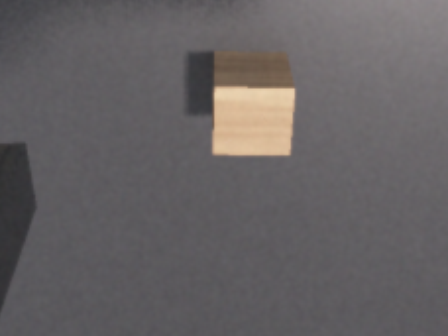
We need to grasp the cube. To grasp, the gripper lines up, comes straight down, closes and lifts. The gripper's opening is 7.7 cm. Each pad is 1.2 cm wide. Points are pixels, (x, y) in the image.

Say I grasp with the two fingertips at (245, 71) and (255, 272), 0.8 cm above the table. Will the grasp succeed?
No
